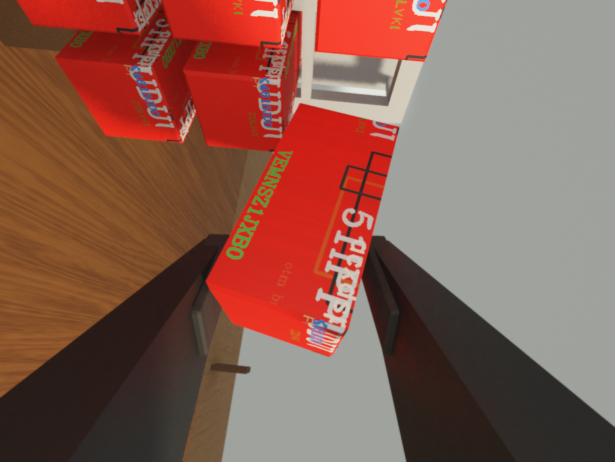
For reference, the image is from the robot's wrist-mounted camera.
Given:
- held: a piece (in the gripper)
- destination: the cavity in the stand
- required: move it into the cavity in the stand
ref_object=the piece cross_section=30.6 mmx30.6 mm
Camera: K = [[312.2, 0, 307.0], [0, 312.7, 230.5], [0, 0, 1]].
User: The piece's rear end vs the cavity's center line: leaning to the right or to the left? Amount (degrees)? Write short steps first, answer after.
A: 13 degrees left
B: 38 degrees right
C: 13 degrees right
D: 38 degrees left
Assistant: Tip at (342, 150)
50 mm back along its center line: (294, 281)
If it were straight, that would be at (335, 289)
The difference has a component of 41.9 px to the left
At about 3.84 px/mm, that's 41.9 / 3.84 = 10.9 mm
Its rear end leans asin(10.9 / 50) = 13° that way, so its tip points to the right
Answer: A

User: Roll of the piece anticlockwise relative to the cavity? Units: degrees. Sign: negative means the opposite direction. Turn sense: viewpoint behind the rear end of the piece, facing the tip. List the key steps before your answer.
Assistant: Across its tip, its midline runs from (302, 139) to (384, 160)
Matched to the cavity, that would run from (302, 139) to (384, 160)
So it's rolled about 0°
Answer: 0

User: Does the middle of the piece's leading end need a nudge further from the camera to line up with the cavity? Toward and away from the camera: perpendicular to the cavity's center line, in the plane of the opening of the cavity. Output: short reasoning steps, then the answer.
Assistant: Tip at (342, 150), cavity at (356, 64)
Gap along the axis ≈ 45.0 mm
Pushed straight in, it lands at (346, 72)
Its miss has a component of 7.0 px further from the camera
Scale that way ≈ 2.36 px/mm
Offset = 7.0 / 2.36 = 3.0 mm
Answer: No

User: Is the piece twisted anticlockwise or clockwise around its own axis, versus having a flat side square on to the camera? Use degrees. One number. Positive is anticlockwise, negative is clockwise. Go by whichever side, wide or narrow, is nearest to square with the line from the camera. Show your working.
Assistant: Across its tip, its midline runs from (302, 139) to (384, 160)
Square to the camera, that would run from (303, 135) to (382, 164)
So it's rolled about 8° anticlockwise
Answer: 8
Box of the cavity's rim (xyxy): [310, 12, 414, 106]
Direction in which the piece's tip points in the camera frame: [0.31, -0.81, 0.49]
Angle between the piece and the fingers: 36 degrees
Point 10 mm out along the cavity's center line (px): (355, 79)
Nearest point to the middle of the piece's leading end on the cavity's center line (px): (354, 143)
